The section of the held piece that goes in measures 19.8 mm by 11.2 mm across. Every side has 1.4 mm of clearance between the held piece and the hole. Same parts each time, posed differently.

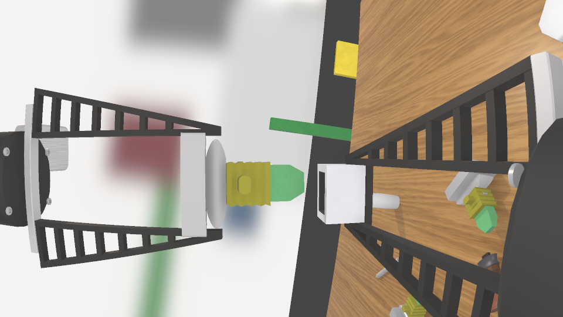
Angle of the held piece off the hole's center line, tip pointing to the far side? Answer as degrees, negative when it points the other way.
+7

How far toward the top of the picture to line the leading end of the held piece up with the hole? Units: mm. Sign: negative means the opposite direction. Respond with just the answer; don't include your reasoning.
-6.0

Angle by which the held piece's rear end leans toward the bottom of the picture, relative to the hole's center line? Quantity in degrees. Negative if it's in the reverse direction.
+1
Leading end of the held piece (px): [302, 182]

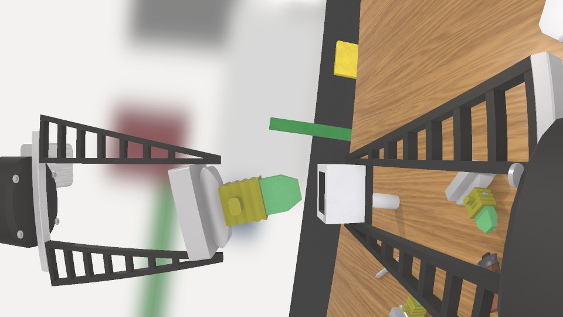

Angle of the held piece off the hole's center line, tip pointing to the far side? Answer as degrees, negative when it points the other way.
-8

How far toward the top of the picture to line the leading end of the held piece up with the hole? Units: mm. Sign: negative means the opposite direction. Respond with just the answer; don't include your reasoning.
-2.2

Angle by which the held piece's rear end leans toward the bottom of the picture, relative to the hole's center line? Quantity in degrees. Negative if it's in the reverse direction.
+11
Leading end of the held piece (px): [299, 189]

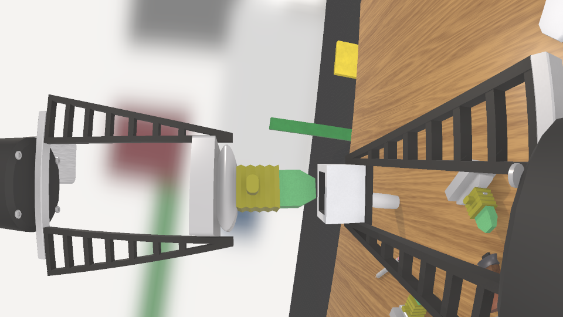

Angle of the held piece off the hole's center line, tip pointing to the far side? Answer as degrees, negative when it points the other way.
0

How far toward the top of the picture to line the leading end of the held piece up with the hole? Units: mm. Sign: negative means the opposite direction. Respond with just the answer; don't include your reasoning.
-2.1

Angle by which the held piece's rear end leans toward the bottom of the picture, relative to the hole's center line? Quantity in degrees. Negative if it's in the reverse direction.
0
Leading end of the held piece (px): [314, 189]

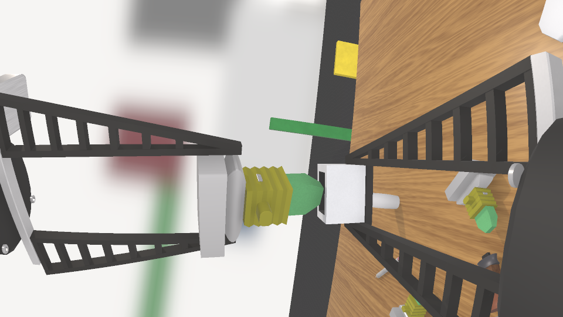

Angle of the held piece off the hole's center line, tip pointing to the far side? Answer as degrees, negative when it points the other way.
+11

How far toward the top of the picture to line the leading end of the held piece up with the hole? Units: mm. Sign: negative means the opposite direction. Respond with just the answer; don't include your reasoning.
+0.4

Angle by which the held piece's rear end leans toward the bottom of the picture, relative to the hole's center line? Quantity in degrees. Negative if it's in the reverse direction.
+2
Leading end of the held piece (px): [319, 193]

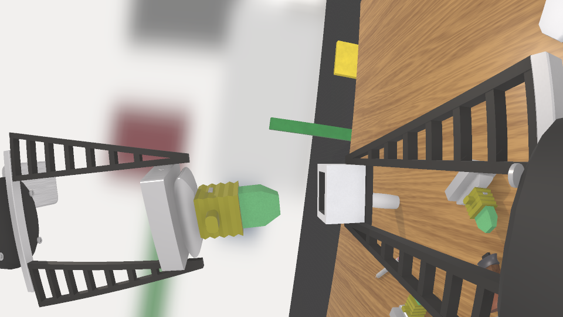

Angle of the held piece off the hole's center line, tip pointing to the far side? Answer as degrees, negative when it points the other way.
-1

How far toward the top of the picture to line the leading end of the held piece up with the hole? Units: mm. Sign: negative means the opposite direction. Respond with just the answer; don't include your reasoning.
+5.3

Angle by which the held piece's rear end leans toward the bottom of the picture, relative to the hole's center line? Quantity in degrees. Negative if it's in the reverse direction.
+6
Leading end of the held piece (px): [279, 203]

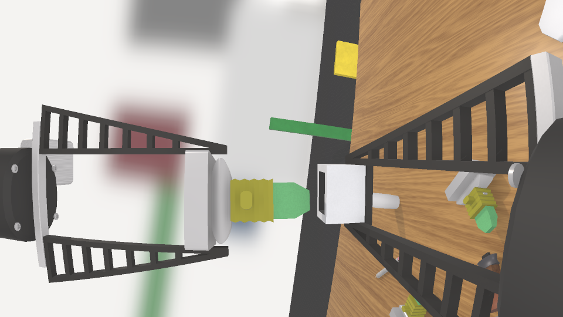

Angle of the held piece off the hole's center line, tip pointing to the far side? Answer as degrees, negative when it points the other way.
0

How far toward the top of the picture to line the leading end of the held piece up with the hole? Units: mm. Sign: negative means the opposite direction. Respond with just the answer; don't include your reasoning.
+4.3

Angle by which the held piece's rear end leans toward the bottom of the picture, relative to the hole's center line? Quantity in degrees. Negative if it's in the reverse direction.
0
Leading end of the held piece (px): [308, 200]
